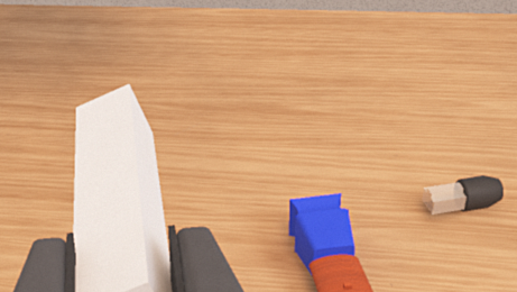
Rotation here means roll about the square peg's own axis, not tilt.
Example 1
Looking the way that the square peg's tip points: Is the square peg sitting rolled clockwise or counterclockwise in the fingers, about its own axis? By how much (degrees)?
counterclockwise, 21°
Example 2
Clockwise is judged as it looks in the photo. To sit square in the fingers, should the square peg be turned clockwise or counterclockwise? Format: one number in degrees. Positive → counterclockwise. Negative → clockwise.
-21
